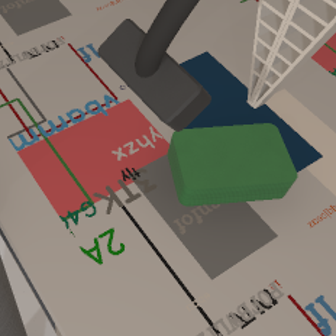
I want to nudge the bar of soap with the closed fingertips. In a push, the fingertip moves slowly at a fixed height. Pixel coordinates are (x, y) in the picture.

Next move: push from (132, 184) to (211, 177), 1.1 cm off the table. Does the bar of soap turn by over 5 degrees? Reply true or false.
true

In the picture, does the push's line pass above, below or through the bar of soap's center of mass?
Below it

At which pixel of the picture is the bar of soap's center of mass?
(228, 163)

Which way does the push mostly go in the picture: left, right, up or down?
right
